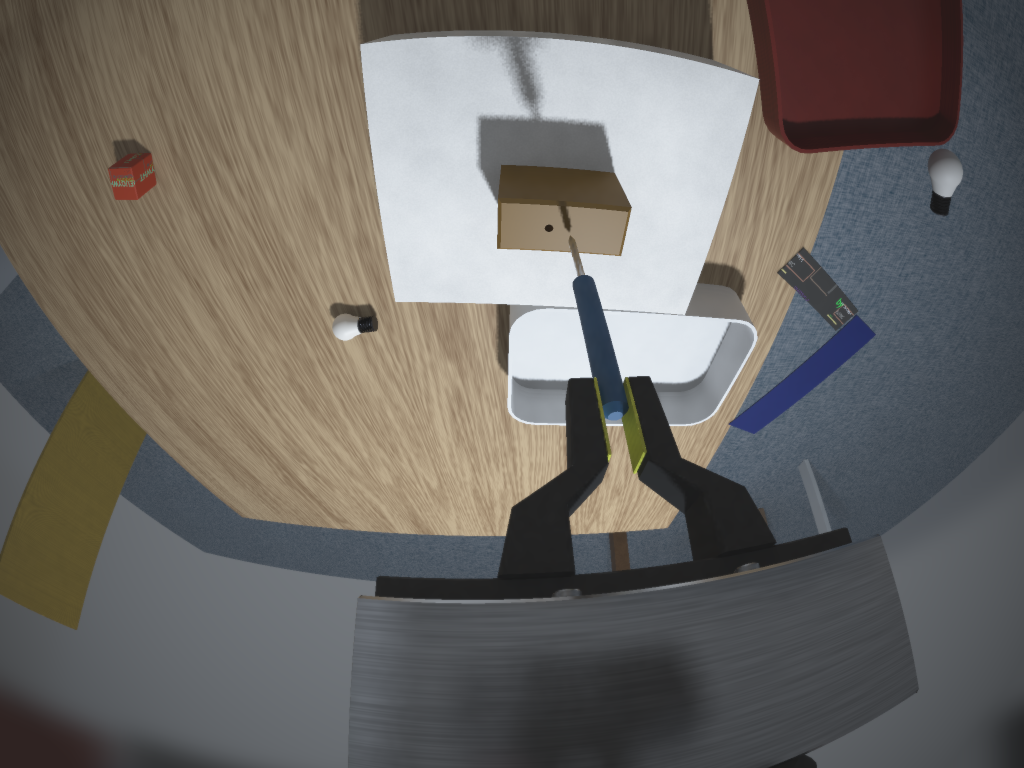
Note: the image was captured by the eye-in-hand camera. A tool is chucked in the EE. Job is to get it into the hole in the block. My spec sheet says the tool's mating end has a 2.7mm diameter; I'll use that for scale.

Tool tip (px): (570, 235)
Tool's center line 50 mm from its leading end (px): (593, 323)
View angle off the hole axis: 29°
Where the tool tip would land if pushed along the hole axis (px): (569, 233)
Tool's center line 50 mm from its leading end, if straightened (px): (585, 323)

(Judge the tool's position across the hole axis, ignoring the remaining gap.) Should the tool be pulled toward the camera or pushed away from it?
pulled

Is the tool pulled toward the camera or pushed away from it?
pushed

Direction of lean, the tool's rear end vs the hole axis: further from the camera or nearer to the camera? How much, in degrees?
Further, 1°

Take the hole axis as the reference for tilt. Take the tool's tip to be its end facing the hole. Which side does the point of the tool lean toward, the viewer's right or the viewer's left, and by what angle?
The viewer's left, 3°

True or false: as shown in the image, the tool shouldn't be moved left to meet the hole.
False
